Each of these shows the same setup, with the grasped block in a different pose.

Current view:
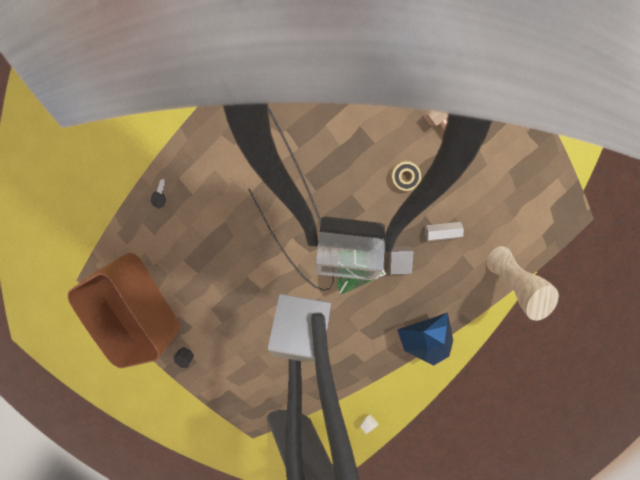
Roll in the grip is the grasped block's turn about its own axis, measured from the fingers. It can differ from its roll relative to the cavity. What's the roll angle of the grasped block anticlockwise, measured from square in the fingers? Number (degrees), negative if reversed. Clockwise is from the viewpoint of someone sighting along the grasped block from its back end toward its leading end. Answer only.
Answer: 26

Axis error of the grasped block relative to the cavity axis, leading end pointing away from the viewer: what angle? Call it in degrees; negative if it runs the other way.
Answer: 12

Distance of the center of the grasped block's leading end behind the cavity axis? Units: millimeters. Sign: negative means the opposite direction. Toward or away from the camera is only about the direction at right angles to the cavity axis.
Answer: 2.1

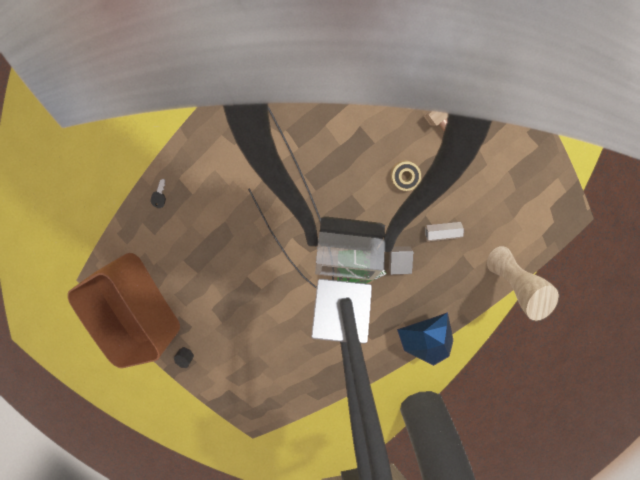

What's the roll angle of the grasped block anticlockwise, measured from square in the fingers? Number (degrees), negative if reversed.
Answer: 0

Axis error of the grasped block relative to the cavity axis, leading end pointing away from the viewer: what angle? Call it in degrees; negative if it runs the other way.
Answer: 0

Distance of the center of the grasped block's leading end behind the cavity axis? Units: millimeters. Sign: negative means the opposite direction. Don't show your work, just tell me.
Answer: -2.0

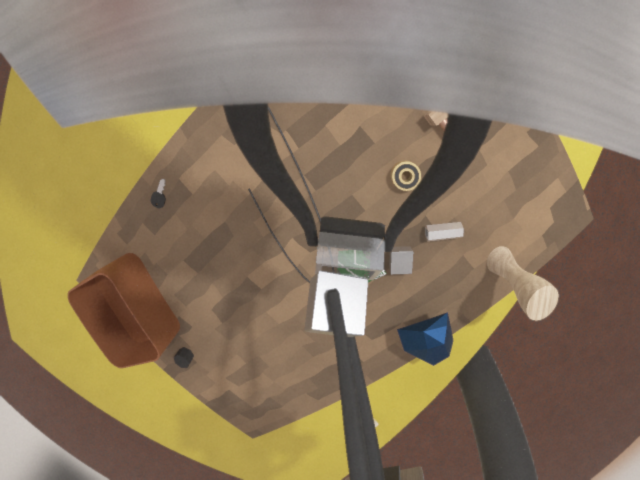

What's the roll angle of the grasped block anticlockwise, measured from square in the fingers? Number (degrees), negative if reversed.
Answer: -29

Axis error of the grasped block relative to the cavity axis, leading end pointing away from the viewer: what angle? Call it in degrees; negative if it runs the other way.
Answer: 3

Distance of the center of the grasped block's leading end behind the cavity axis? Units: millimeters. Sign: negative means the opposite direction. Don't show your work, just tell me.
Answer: -0.3

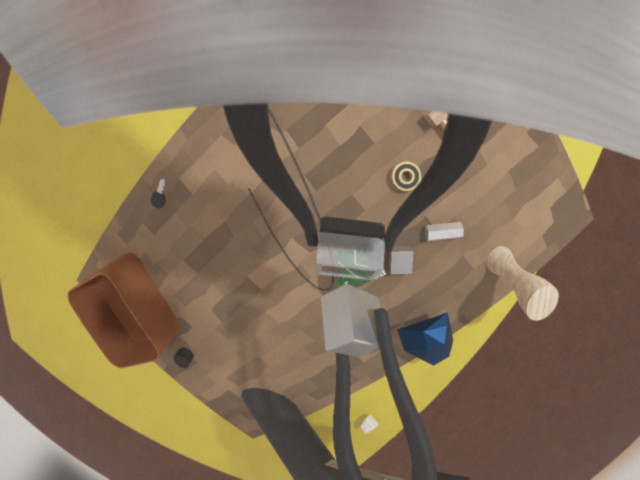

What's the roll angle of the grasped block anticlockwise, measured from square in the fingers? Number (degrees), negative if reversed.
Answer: 1

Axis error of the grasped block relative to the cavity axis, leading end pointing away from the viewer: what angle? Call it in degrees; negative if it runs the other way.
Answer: 18

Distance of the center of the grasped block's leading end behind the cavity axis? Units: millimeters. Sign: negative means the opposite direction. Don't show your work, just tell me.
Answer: 0.3

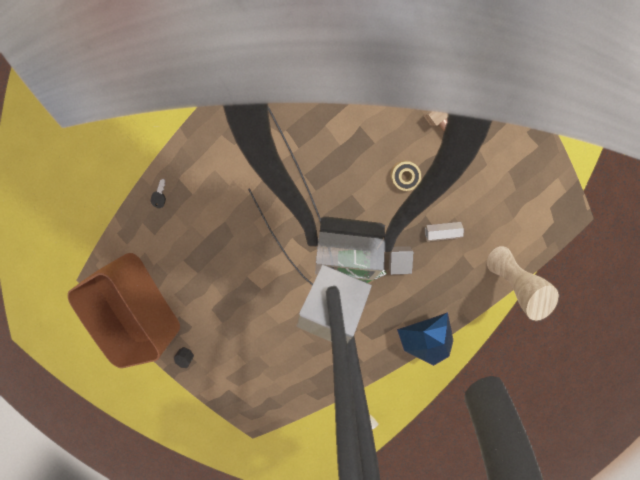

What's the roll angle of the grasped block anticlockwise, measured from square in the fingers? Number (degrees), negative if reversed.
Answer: -20

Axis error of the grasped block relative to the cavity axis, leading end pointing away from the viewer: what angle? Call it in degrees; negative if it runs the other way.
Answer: 19

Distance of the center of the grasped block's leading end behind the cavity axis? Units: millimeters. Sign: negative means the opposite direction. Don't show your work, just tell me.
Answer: -4.0

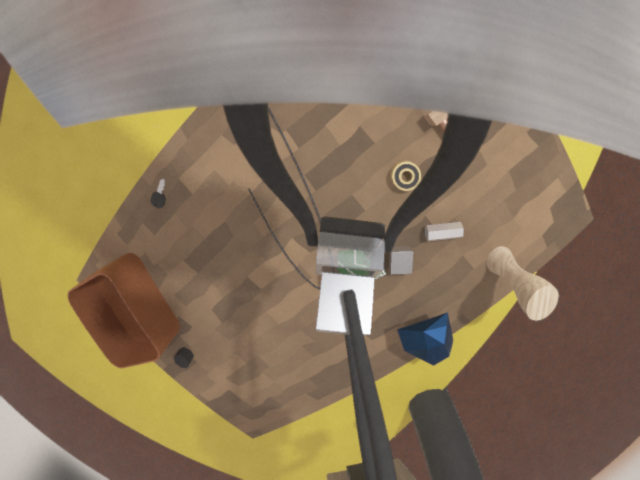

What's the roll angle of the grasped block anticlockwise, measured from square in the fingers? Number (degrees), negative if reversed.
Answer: 0

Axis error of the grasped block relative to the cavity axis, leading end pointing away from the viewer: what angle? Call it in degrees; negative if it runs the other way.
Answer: 0

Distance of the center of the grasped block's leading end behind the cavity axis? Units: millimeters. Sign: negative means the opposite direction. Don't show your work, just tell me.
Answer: 0.0

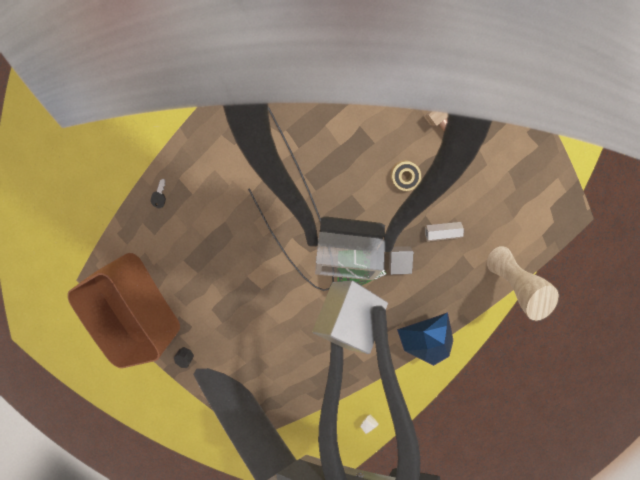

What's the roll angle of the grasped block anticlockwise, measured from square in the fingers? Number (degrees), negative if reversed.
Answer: 19

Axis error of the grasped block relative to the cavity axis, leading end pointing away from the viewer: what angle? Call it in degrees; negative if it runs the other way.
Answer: 7

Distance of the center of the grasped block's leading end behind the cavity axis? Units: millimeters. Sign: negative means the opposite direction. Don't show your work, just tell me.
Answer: 0.9

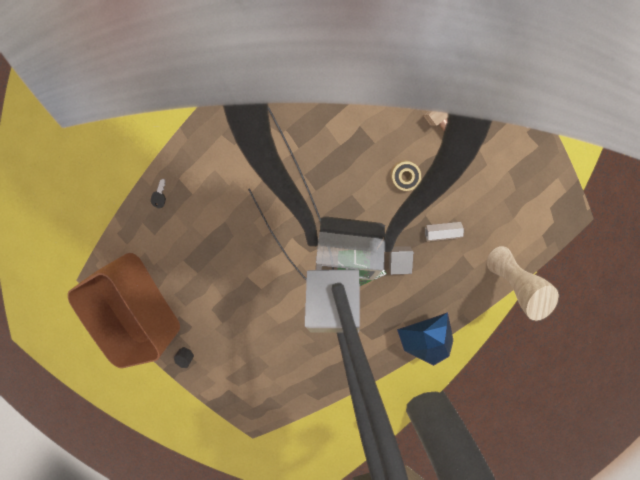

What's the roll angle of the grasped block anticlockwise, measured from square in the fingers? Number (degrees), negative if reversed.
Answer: 8

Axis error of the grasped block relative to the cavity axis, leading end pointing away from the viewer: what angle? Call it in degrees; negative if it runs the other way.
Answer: 6

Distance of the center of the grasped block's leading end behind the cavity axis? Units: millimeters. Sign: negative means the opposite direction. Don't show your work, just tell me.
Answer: -0.7
